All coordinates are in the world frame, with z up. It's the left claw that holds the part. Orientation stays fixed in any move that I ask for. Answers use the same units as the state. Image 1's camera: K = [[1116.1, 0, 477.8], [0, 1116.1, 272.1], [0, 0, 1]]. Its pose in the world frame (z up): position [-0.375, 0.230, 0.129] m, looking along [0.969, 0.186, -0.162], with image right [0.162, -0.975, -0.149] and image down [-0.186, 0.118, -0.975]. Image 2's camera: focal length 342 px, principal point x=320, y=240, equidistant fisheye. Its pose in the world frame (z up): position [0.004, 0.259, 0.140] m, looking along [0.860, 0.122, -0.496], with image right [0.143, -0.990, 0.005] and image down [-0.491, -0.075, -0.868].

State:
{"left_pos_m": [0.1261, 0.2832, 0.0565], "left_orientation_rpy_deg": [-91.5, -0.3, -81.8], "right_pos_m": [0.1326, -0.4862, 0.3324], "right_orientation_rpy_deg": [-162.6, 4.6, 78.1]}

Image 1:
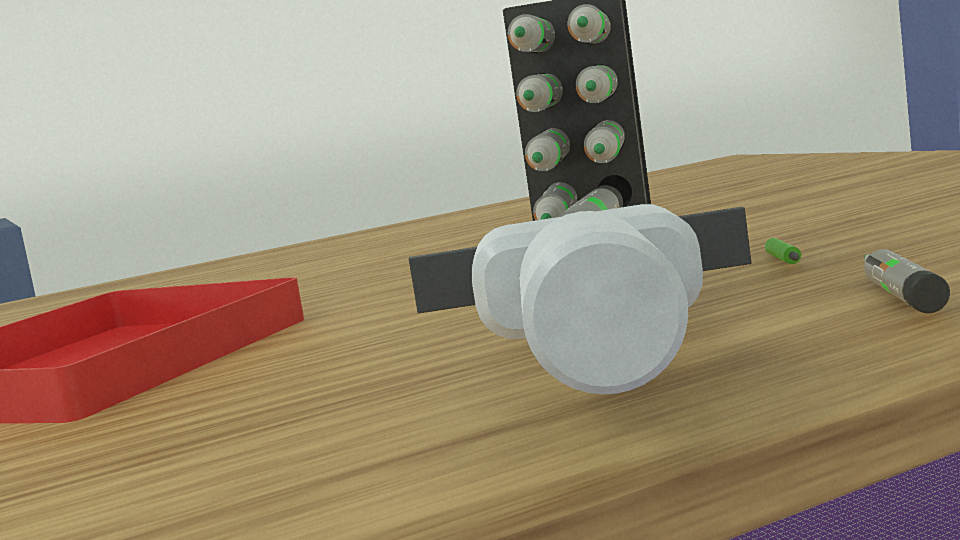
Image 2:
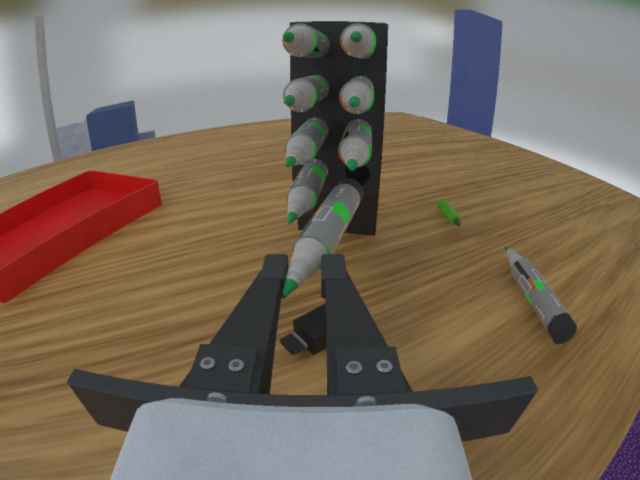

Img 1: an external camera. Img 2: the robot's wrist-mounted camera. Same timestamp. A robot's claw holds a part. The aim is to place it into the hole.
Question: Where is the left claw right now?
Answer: [0.1261, 0.2832, 0.0565]
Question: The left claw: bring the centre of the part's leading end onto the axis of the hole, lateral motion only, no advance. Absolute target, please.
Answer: [0.1261, 0.2803, 0.0576]
